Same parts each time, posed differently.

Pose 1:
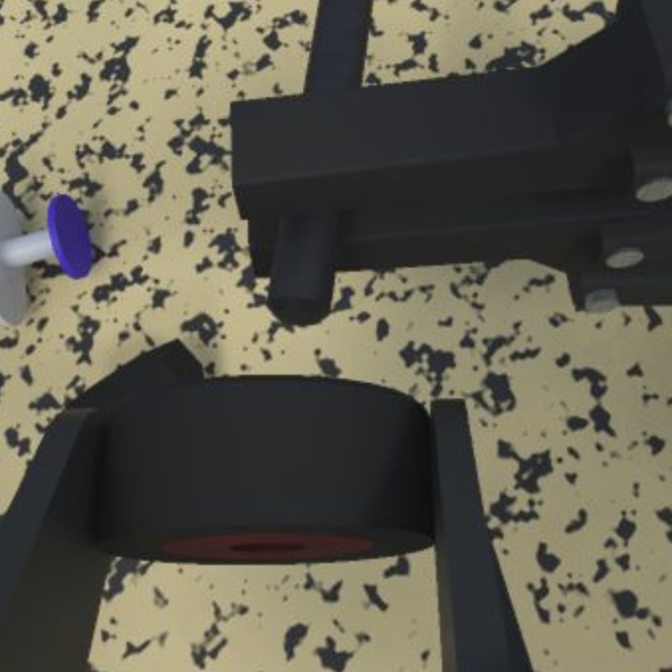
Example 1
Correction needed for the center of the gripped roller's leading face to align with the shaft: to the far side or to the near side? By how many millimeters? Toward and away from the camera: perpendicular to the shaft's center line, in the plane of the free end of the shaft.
1 mm to the near side
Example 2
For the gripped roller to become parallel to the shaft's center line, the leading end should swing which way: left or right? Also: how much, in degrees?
8 degrees right
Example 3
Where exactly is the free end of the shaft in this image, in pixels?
(296,317)
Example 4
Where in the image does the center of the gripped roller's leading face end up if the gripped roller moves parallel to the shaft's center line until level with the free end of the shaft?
(287,319)

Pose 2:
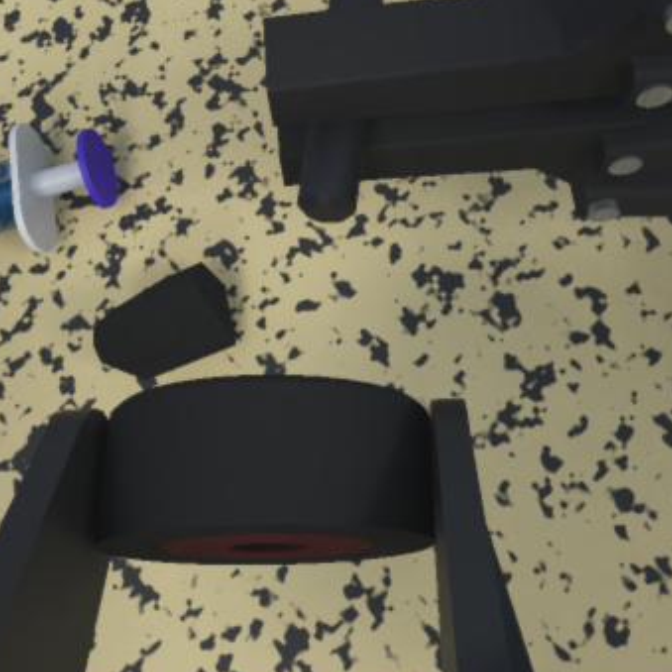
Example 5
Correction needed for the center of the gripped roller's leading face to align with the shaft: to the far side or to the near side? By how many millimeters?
3 mm to the far side
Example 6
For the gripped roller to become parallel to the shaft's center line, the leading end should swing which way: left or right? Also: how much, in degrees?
7 degrees right
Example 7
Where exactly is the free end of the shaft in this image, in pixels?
(325,214)
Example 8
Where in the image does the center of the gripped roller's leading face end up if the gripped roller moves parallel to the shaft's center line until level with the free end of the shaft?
(305,202)

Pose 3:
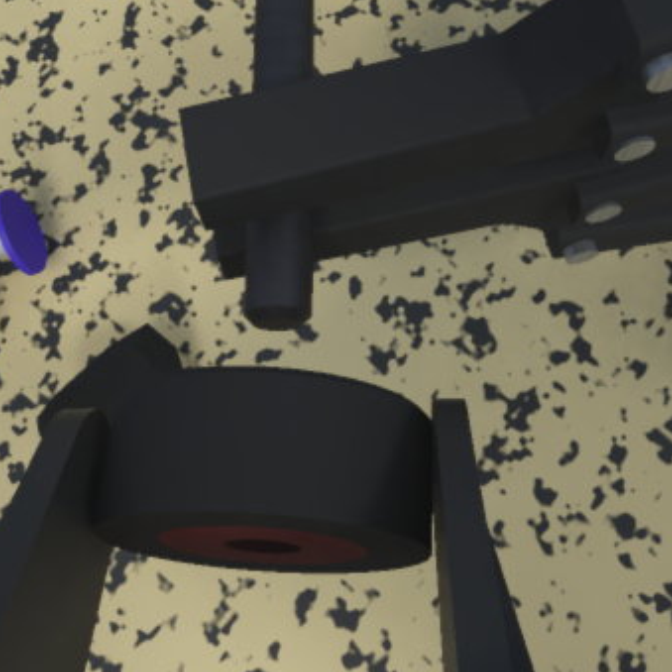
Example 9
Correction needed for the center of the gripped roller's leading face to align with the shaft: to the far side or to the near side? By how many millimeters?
5 mm to the near side
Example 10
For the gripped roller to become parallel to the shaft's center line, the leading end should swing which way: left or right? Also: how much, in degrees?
5 degrees left
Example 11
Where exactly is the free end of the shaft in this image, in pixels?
(277,324)
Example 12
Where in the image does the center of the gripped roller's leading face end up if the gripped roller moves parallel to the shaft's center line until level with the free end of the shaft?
(278,336)

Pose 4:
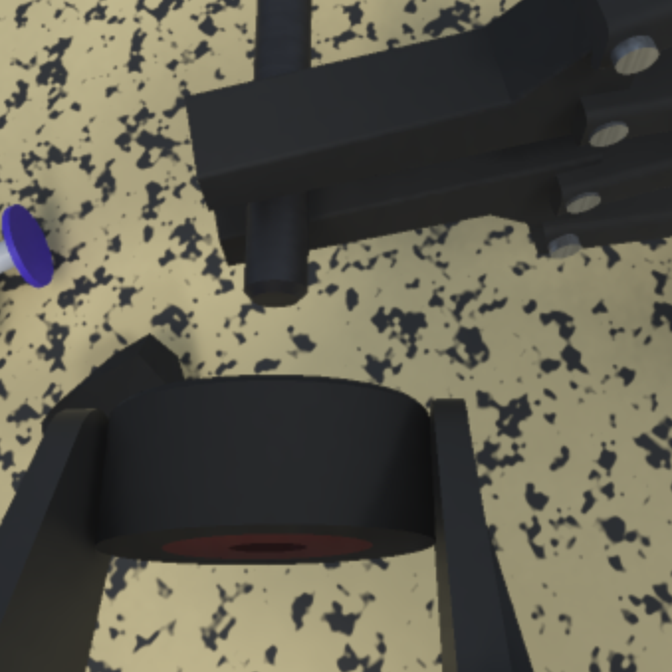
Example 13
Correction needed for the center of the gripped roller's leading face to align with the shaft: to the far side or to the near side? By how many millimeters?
0 mm
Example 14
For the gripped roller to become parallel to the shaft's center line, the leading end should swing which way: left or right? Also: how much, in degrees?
0 degrees
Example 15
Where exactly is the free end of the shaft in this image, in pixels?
(275,300)
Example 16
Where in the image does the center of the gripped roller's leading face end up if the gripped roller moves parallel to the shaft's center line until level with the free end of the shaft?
(275,300)
